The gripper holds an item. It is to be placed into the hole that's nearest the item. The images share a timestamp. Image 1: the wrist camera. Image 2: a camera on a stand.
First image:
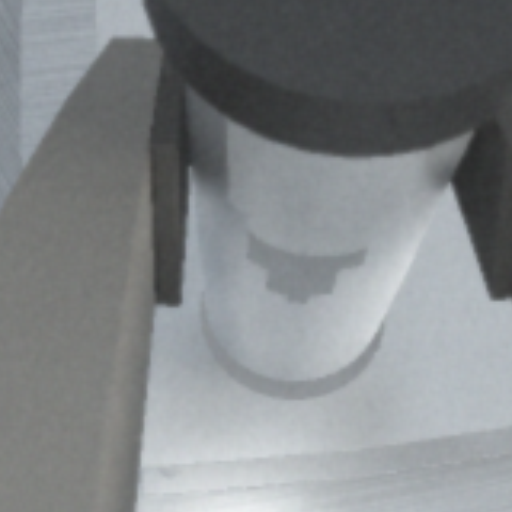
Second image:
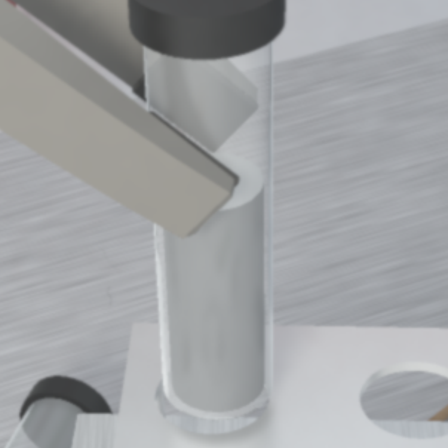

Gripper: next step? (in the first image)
Move the item 1.6 mm down in the image. Then push it straight in.
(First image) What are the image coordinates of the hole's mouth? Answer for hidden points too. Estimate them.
(293, 310)
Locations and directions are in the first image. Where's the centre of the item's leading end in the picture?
(294, 296)
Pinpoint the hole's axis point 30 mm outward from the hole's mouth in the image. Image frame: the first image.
(303, 259)
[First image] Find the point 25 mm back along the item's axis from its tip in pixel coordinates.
(302, 252)
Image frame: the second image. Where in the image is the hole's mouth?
(212, 395)
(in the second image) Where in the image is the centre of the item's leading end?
(218, 386)
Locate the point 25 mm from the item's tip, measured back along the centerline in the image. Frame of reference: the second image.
(216, 310)
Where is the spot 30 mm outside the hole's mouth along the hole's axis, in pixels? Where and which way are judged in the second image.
(209, 303)
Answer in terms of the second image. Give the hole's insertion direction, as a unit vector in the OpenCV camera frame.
[0.04, 0.75, 0.66]
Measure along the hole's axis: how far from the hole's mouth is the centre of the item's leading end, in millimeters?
3.1 mm
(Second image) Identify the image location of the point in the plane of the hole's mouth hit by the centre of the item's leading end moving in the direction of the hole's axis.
(218, 395)
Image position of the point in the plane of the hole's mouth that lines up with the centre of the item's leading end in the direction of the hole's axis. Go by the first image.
(293, 301)
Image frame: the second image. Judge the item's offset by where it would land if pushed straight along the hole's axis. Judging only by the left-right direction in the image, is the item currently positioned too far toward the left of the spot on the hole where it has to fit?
No
